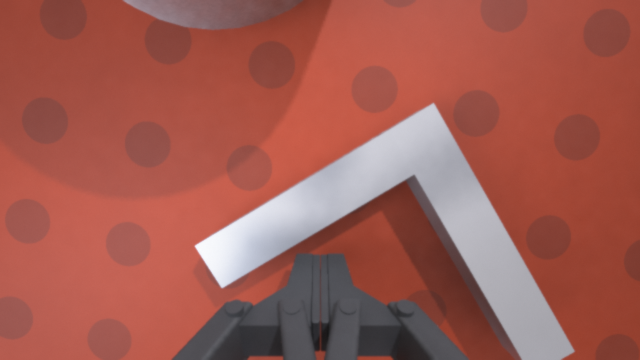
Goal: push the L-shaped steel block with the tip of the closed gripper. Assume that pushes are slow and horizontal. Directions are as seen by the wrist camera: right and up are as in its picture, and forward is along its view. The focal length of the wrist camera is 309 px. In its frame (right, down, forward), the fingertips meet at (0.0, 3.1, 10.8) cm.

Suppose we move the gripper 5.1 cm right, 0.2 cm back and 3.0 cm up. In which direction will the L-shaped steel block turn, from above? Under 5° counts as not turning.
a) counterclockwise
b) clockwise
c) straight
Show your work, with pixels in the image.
The push goes from (320, 267) to (468, 180).
In the image, it goes mostly right.
The center of mass is at (399, 223).
The push's line passes through the center of mass.
Pushing right, through the center of mass, slides it with almost no turn.
Answer: c

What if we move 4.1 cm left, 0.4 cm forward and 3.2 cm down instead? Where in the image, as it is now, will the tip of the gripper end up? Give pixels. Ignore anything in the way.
(208, 353)
